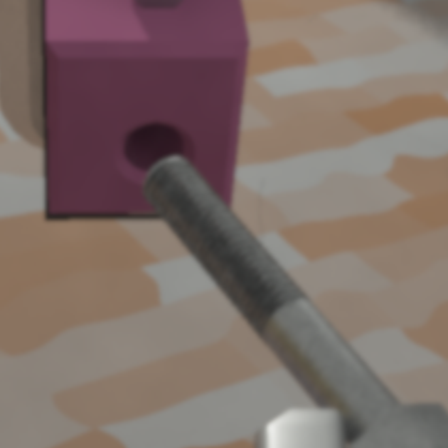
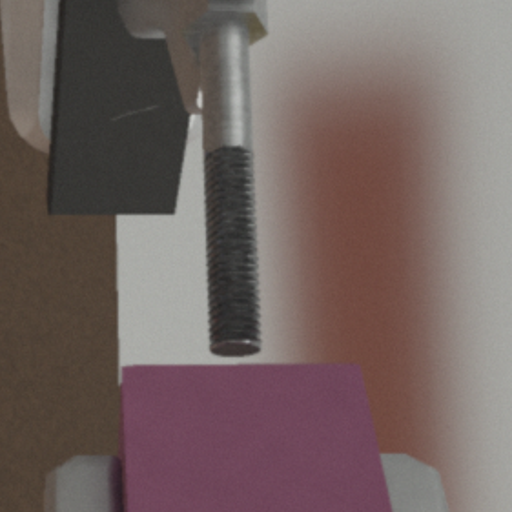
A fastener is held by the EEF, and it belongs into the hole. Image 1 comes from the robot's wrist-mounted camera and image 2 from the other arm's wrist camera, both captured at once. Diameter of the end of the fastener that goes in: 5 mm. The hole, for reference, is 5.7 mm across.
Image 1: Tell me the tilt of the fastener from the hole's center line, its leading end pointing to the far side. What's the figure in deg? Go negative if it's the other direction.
-3
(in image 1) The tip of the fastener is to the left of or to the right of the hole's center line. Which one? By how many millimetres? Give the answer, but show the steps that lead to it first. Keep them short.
Leading end at (166, 179), hole at (154, 154)
Gap along the axis ≈ 7.0 mm
Pushed straight in, it lands at (161, 128)
Its miss has a component of 8.8 px right
Scale that way ≈ 11.03 px/mm
Offset = 8.8 / 11.03 = 0.8 mm
Answer: Right, 0.8 mm
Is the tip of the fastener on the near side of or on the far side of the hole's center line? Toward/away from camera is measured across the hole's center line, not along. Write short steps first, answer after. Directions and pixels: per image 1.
Image 1: leading end at (166, 179), hole at (154, 154)
Image 2: leading end at (235, 350), hole at (209, 414)
Let g be the gap along the axis, d the offset away from image 1's camera, and s the offset to the right in image 1
s ≈ 0.8 mm
In image 1 it looks 2.2 mm out along the axis: 0.63 g + 0.77 d = 2.2
In image 2 it looks 3.0 mm across the axis (right is positive): -0.96 d + 0.27 s = 3.0
Solving: g = 7.0 mm, d = -2.9 mm
Answer: Near side
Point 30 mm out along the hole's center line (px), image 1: (179, 406)
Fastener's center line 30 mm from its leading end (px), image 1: (368, 416)
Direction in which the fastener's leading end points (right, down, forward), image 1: [-0.48, -0.62, 0.62]
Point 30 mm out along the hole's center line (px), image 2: (185, 189)
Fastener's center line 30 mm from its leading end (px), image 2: (224, 58)
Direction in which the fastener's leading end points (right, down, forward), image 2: [-0.01, 0.96, -0.27]
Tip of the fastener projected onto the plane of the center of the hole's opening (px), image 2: (243, 410)
